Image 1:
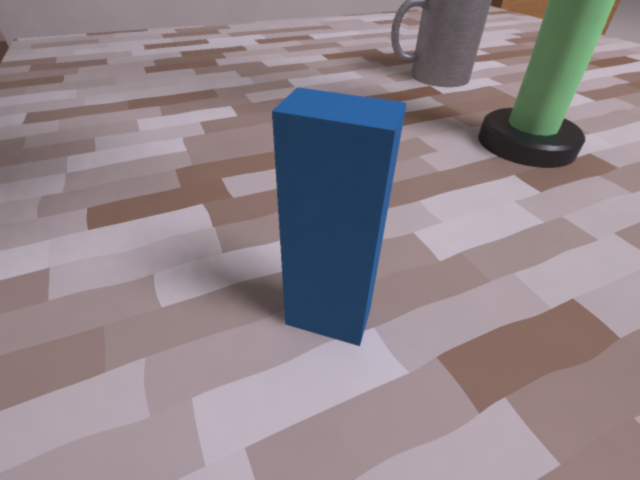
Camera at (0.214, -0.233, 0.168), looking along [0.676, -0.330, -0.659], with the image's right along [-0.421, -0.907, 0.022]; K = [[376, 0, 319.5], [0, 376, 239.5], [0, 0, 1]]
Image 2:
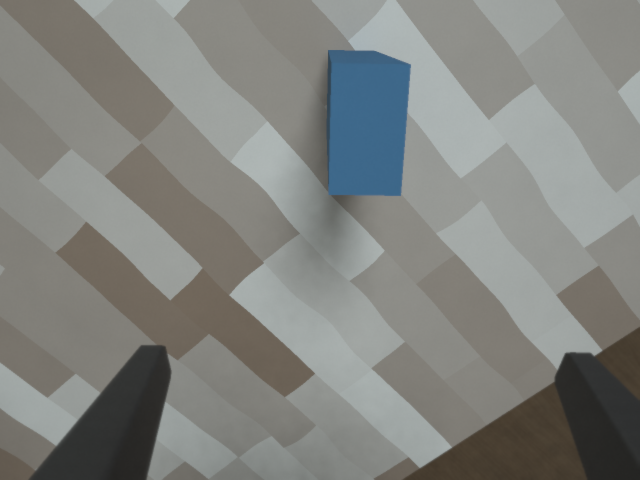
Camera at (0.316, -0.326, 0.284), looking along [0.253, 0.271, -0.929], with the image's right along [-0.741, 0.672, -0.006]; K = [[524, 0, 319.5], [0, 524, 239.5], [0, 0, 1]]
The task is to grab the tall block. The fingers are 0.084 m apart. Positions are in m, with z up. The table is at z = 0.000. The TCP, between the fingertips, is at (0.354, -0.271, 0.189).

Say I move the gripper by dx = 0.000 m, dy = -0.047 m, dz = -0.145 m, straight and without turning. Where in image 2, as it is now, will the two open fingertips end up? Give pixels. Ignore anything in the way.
(178, 103) and (365, 107)

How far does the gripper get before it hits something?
About 0.121 m

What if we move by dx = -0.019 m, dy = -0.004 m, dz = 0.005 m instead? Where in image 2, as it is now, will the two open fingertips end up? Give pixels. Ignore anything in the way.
(209, 305) and (639, 313)

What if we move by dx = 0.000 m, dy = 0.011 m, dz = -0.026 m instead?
(226, 328) and (541, 333)

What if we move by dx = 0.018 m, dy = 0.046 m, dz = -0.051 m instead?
(275, 387) and (524, 391)

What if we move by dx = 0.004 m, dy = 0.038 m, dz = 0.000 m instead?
(276, 468) and (632, 474)
